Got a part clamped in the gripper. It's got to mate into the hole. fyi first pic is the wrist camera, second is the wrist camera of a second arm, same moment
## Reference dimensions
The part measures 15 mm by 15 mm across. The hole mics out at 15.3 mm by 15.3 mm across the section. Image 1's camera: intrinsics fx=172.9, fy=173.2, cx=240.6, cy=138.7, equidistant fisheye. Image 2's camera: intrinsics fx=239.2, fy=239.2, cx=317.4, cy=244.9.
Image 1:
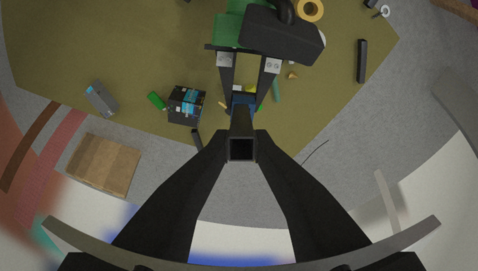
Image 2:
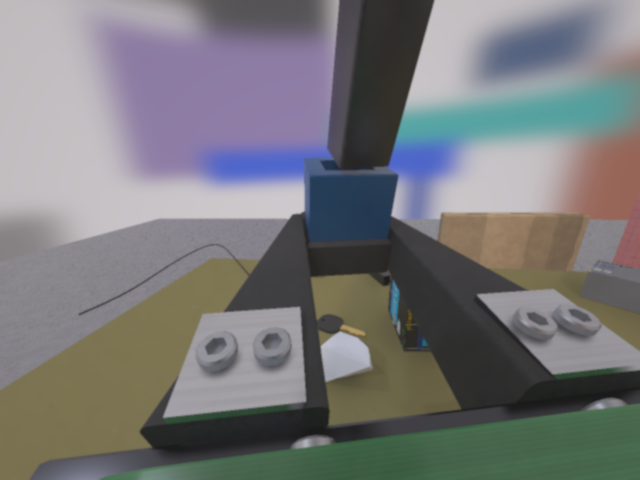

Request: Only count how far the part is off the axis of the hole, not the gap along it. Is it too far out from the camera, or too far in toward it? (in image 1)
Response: Too far in toward the camera, 5.7 mm.
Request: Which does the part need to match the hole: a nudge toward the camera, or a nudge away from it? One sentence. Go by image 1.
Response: It needs a nudge away from the camera.
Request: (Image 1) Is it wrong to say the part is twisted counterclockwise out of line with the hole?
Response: No
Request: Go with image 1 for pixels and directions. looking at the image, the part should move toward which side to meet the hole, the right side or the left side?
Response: the right side
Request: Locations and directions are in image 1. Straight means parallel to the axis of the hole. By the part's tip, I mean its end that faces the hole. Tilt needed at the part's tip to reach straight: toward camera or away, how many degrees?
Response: Toward, 14°
